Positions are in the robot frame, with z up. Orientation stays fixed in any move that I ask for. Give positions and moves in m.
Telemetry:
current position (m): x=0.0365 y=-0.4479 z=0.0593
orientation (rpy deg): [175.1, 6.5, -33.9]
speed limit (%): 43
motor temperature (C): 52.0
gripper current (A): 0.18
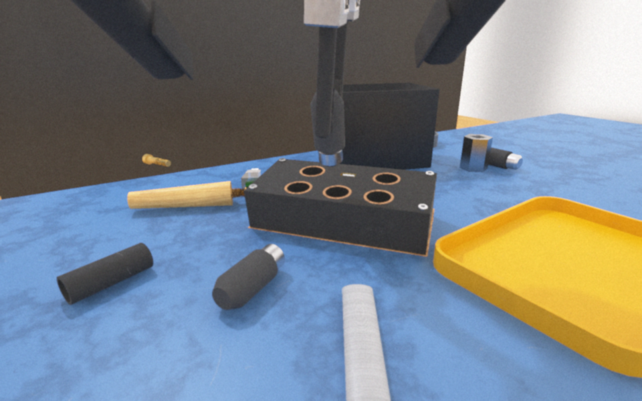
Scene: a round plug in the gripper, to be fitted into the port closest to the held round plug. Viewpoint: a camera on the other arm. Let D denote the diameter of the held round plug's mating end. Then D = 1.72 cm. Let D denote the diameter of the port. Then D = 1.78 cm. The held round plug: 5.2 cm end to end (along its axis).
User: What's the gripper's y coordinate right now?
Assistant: -0.4479

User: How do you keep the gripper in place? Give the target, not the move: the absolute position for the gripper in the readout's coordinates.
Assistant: x=0.0365 y=-0.4479 z=0.0593
